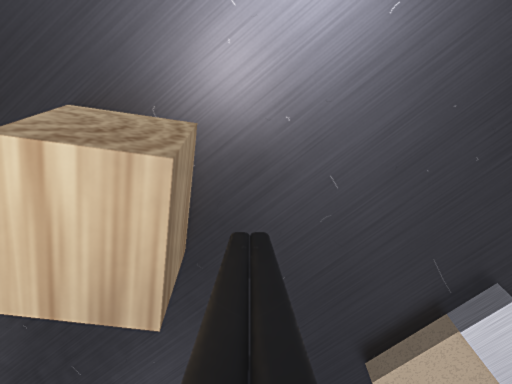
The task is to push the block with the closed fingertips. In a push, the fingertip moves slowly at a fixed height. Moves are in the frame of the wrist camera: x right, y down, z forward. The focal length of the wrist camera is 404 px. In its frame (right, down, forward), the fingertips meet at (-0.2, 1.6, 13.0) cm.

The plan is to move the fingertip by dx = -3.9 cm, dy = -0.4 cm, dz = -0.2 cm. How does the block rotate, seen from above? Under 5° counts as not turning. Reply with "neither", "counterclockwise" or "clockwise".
neither

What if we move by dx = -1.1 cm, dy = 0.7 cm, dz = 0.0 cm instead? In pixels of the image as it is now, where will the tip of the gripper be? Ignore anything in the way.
(216, 261)

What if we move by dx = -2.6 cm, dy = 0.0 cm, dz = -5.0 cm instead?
(115, 272)
